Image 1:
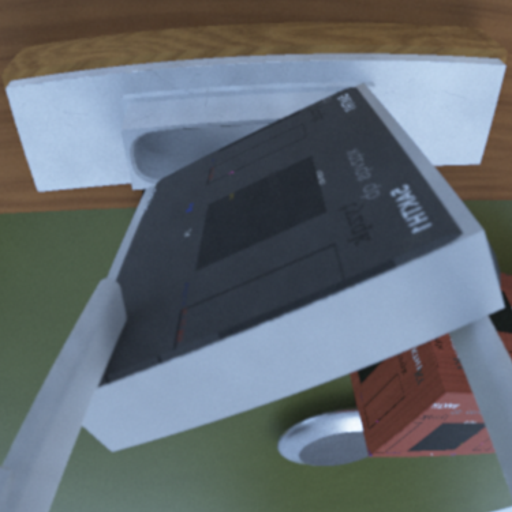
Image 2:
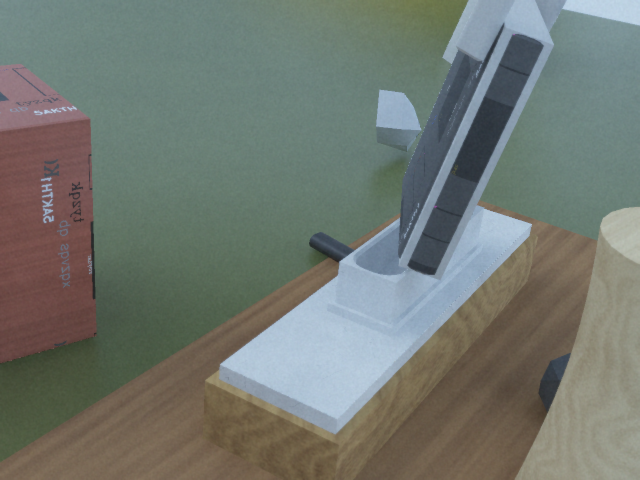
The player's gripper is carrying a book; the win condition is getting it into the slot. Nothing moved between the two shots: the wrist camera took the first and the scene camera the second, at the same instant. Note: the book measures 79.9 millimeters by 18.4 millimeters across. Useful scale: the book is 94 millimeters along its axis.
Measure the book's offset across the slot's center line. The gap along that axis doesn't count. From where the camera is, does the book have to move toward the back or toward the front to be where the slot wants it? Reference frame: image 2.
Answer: back
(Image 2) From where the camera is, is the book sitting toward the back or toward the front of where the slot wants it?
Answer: front
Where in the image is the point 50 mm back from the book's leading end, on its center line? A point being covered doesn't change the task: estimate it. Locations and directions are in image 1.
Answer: [265, 232]
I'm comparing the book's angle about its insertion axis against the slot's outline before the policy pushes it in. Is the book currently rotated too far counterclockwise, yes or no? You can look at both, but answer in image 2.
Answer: Yes.
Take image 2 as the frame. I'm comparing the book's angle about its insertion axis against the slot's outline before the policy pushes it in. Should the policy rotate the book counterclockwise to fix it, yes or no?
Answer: No.
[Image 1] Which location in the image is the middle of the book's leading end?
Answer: [263, 156]
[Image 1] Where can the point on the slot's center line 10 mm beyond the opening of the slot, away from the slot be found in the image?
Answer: [256, 168]
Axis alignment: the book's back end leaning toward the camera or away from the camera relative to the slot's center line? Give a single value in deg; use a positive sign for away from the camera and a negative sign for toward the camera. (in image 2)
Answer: -1
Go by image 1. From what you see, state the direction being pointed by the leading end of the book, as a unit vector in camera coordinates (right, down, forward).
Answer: [-0.05, -0.50, 0.86]
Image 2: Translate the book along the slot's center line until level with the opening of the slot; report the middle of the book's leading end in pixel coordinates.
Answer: [418, 235]
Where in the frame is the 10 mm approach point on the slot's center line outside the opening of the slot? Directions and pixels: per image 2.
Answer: [421, 210]
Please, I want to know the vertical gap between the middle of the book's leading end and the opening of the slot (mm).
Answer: 5.5 mm
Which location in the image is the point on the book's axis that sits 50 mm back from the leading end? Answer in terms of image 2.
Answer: [469, 114]
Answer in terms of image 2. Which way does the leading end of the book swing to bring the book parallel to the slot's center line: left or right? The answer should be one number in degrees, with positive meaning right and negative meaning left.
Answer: 13
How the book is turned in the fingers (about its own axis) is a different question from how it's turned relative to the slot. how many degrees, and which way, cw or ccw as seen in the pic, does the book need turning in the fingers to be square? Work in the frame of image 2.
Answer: 26° cw
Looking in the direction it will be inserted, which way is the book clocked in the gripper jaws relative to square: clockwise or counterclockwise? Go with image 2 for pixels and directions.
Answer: Counterclockwise
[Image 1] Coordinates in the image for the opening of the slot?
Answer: [254, 151]
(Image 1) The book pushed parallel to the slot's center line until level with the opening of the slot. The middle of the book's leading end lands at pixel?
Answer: [261, 147]
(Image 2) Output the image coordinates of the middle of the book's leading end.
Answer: [420, 223]
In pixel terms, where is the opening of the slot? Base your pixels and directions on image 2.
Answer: [417, 232]
